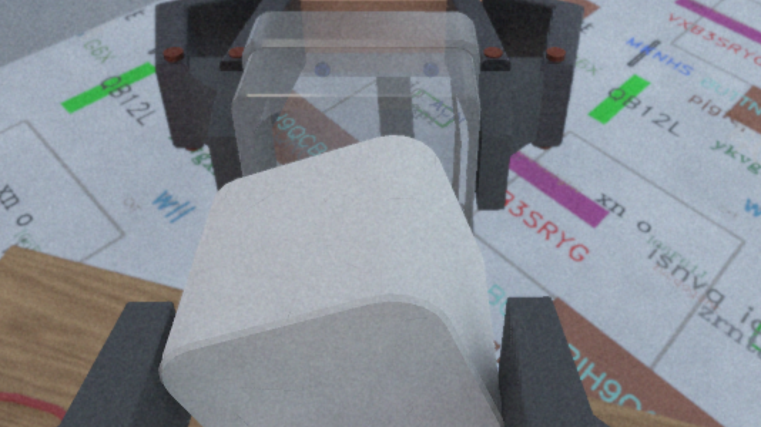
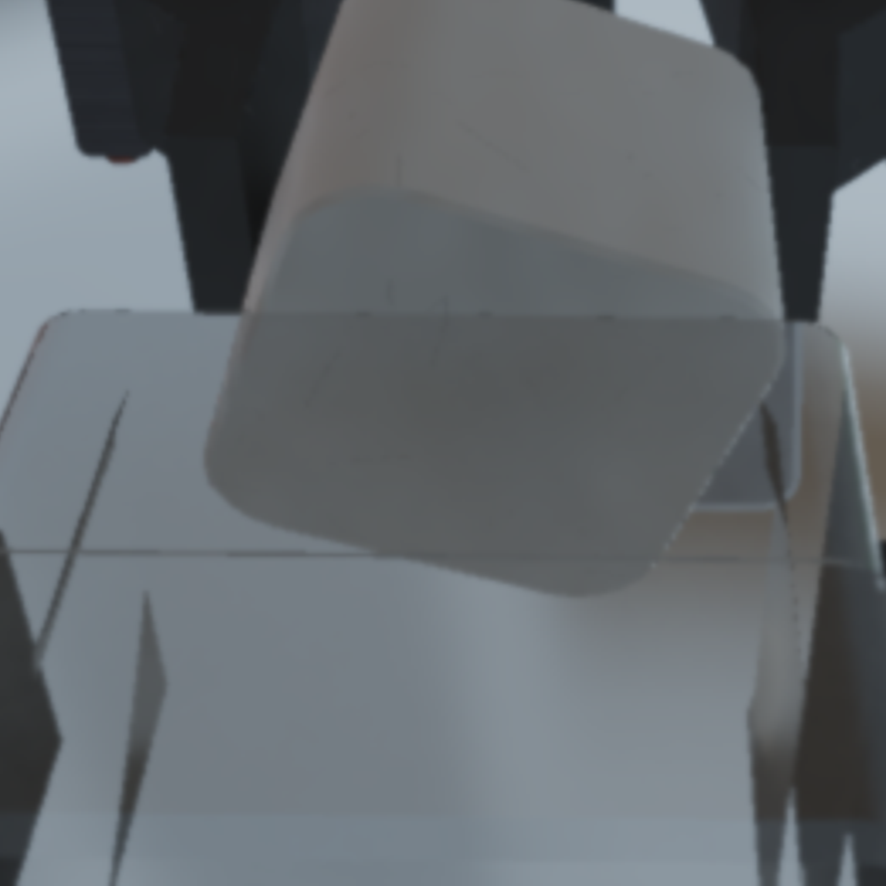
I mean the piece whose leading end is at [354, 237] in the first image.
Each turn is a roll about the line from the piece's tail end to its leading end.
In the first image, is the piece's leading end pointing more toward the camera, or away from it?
away
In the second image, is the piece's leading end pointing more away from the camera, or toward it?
toward
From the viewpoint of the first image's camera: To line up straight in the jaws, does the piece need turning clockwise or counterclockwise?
clockwise
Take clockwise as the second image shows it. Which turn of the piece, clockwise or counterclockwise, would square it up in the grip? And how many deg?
counterclockwise, 20.2°
